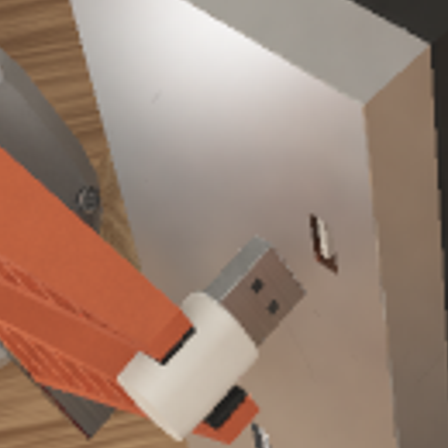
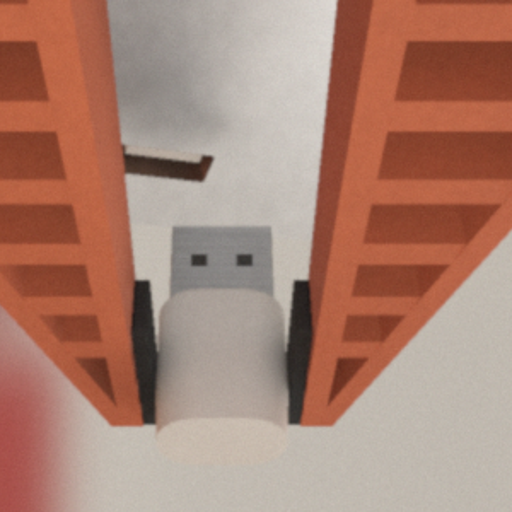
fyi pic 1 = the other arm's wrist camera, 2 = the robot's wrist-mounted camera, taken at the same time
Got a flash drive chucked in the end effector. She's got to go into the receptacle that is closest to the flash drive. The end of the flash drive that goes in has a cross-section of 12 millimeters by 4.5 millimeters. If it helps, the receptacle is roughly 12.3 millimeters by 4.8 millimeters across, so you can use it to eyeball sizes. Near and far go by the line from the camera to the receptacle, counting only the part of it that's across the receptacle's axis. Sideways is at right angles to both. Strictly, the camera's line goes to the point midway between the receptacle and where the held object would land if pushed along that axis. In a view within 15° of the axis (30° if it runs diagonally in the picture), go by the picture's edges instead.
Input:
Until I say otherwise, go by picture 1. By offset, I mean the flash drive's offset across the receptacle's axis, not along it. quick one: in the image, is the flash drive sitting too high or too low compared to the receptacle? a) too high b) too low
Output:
a

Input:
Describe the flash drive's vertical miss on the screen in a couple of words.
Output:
Too far up

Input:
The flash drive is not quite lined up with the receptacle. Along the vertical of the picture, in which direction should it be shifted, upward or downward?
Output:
Downward

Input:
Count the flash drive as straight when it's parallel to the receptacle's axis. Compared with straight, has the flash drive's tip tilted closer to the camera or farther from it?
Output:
Closer to the camera.

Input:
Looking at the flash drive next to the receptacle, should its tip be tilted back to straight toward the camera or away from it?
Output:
Its tip should be tilted back away from the camera.

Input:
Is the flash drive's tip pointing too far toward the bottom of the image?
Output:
No

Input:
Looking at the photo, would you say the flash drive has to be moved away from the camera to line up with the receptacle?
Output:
Yes

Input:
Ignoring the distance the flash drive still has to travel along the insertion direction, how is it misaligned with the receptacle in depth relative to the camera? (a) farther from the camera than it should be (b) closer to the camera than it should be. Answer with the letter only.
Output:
b

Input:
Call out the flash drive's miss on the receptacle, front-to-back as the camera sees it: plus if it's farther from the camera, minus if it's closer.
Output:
-6 mm
